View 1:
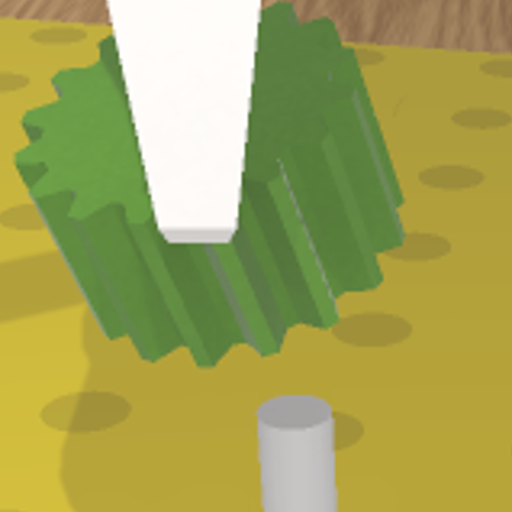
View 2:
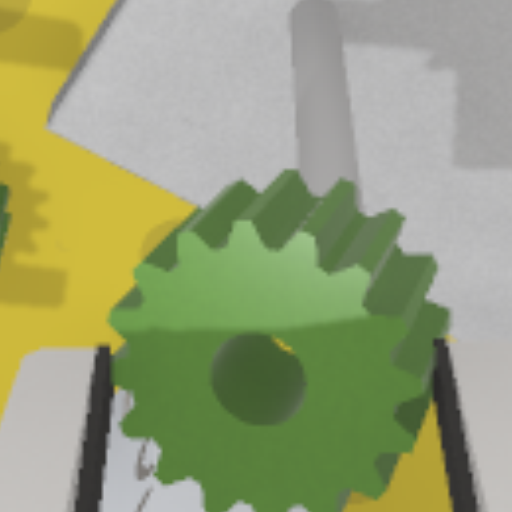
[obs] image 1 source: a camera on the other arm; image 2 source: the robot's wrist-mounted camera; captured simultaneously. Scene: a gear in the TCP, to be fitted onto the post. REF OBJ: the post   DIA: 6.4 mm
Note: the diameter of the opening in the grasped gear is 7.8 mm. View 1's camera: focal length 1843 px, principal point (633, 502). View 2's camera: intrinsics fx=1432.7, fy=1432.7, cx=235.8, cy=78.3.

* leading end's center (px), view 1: (247, 248)
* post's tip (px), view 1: (294, 411)
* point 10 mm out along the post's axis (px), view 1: (288, 304)
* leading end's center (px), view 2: (302, 313)
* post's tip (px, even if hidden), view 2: (334, 232)
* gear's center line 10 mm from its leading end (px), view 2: (271, 359)
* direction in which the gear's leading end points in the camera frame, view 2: [0.29, -0.22, 0.93]
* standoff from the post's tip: 16.5 mm
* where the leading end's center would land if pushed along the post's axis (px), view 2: (297, 208)
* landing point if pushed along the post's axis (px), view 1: (259, 433)
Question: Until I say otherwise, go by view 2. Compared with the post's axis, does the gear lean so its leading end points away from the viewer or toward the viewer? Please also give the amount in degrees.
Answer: away, 16°
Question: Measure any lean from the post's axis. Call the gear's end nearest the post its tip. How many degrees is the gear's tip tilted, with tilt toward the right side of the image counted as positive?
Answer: 15°
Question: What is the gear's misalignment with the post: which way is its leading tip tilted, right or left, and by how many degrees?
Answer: Right, 15 degrees
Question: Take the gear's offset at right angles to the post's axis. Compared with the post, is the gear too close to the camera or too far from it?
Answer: Too close
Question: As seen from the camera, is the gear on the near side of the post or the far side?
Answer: near
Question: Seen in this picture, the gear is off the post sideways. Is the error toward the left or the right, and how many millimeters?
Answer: Toward the left, 3.4 mm
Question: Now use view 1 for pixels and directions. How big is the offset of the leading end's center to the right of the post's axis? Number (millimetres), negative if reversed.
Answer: -3.0
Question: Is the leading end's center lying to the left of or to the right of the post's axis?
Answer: left
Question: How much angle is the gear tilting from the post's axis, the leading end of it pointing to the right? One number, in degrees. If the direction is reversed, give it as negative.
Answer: 15
